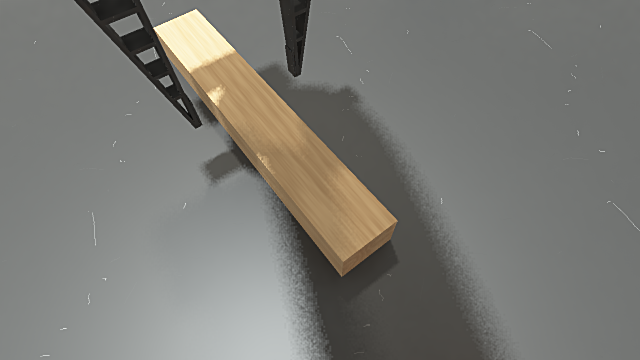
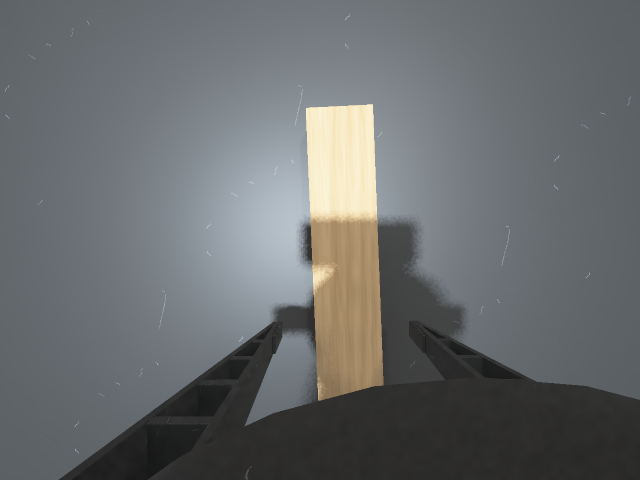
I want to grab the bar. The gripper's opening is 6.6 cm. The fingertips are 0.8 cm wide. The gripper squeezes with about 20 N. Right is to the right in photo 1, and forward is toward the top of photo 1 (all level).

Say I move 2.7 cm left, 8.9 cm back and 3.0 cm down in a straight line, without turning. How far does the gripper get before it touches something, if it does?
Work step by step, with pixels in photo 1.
Path of the gripper's tip: [247, 96] to [196, 248]
Height above the table: 4.0 cm to 1.0 cm
After 4.1 cm, a finger hits the bar at [271, 127].
Answer: About 4.1 cm
